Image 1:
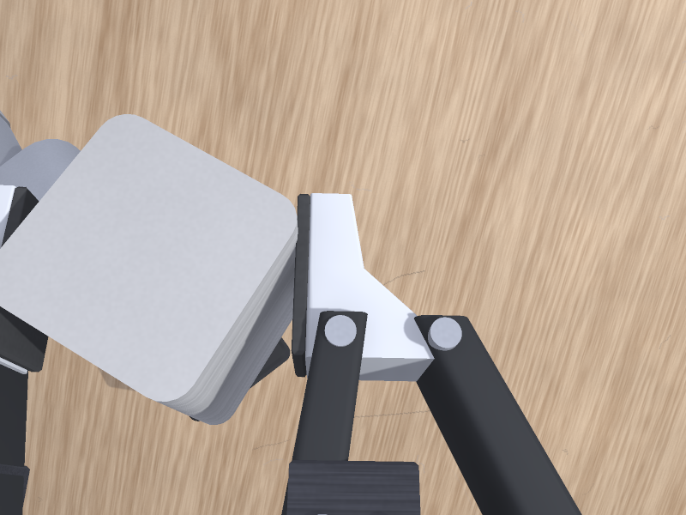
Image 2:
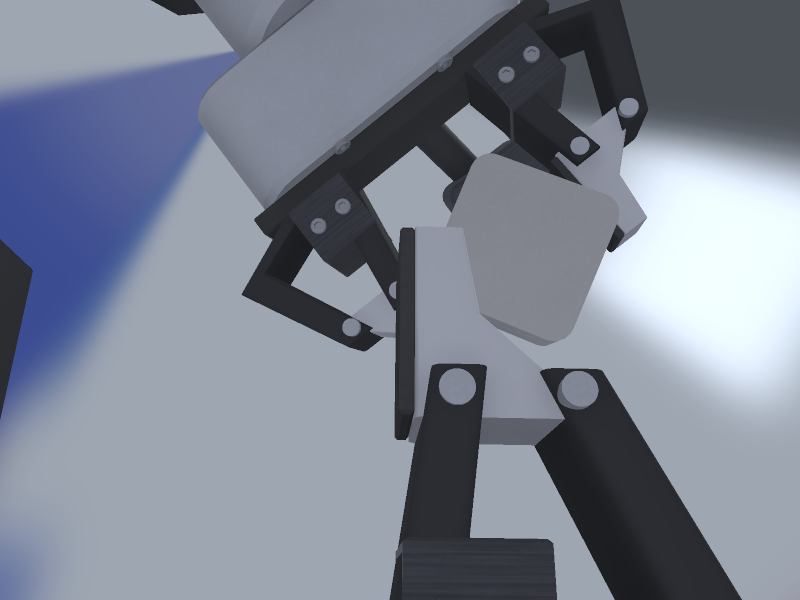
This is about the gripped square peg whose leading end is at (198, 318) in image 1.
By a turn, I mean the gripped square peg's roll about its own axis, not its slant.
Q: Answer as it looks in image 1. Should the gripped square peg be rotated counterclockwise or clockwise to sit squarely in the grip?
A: counterclockwise
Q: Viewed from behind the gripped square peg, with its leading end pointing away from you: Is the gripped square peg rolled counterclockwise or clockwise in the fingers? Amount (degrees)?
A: 29° clockwise
